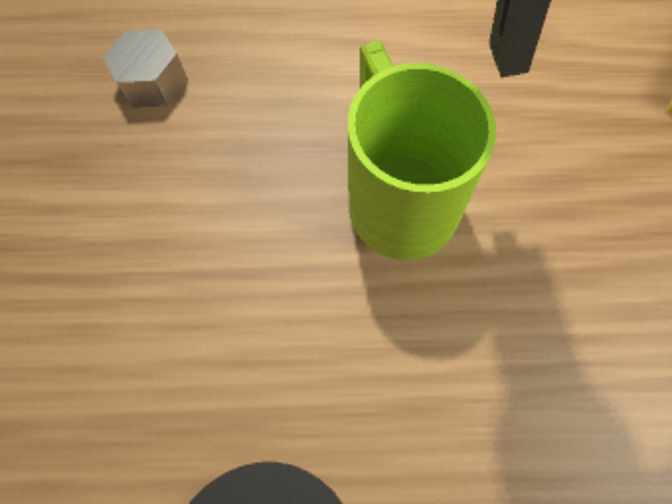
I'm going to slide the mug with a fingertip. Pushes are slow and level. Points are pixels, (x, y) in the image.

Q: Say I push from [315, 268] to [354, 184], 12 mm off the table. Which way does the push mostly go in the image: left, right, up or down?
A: up

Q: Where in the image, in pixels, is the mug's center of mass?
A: [405, 164]

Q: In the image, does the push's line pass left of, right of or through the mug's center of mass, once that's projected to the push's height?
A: Left of it

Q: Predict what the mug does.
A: It slides, and turns clockwise by about 20° (seen from above).
